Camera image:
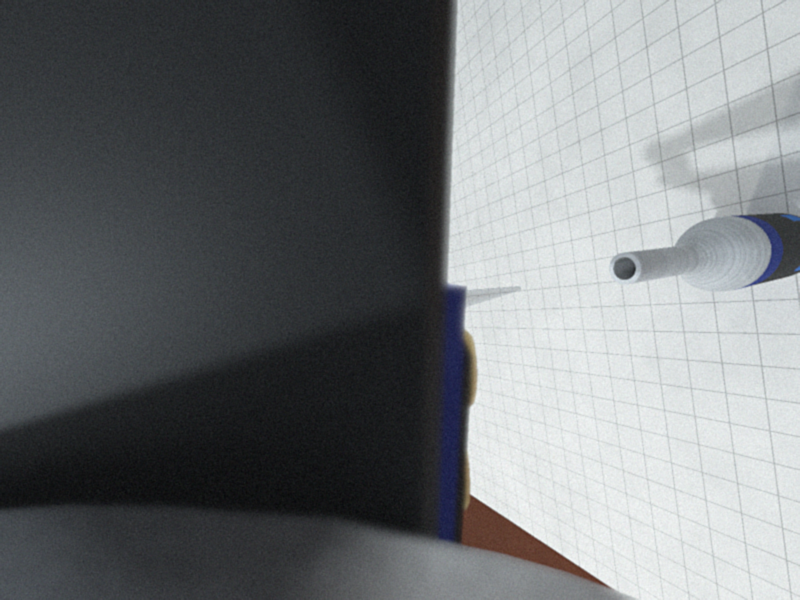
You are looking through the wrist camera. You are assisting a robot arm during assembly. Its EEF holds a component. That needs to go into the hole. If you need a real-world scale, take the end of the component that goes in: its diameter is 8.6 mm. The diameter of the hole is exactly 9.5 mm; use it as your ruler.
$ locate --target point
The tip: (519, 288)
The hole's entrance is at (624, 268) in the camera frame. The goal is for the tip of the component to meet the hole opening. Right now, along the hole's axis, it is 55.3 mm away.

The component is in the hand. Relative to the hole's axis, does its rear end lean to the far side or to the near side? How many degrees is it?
1.7° to the far side
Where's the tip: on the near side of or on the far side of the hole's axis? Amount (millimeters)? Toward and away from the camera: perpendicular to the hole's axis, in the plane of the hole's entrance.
3.2 mm to the far side
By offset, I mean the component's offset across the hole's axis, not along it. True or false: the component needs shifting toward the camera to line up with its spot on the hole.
True
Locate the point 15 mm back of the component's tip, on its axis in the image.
(485, 294)
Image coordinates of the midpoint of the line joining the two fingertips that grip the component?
(378, 309)
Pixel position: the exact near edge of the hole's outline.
(635, 266)
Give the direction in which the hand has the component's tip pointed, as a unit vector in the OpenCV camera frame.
[0.89, -0.16, 0.42]
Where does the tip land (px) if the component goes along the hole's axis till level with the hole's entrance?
(617, 273)
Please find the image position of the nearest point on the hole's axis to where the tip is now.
(525, 283)
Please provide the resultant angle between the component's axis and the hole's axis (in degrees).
2.3
